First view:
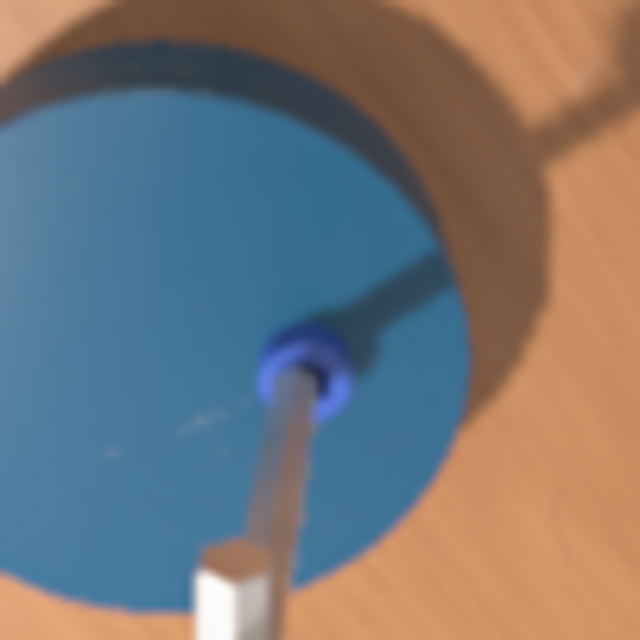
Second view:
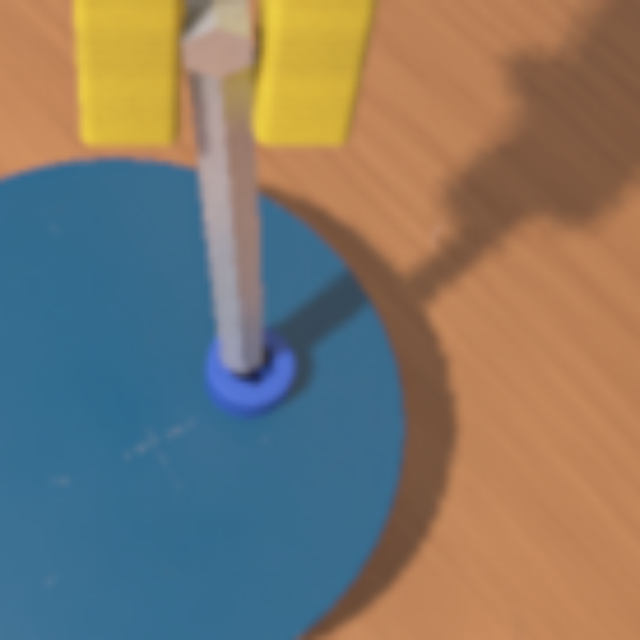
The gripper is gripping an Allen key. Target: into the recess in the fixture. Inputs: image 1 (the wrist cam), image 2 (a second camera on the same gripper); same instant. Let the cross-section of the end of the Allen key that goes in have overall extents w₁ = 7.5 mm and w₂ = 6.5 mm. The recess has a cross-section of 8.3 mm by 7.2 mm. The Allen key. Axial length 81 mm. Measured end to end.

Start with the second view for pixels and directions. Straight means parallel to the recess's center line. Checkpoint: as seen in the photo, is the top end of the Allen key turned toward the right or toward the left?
left
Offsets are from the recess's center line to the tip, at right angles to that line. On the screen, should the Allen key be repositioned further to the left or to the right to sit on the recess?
It should be repositioned further to the right.
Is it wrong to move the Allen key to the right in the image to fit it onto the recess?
No
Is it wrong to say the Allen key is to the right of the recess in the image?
Yes
